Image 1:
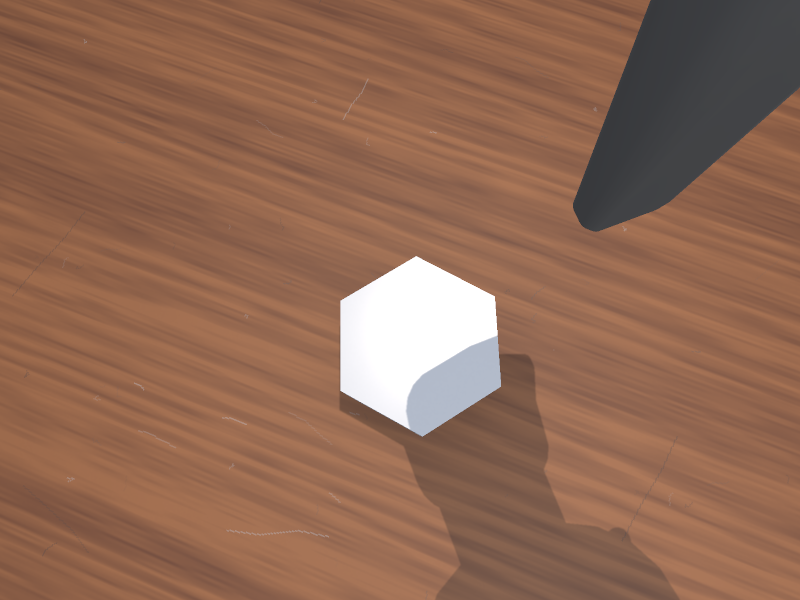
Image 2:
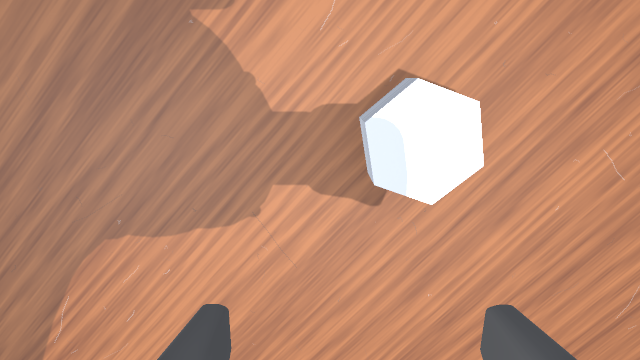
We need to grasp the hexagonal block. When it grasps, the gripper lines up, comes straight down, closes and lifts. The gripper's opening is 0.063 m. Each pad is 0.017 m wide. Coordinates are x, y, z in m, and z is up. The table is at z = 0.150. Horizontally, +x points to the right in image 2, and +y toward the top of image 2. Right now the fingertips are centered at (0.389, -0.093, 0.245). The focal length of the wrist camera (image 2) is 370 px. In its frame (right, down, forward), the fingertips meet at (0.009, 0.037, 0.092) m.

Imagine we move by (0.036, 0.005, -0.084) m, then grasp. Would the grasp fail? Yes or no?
Yes

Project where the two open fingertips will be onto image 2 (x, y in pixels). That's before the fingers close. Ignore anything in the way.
(348, 202) and (484, 202)

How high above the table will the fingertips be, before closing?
0.011 m
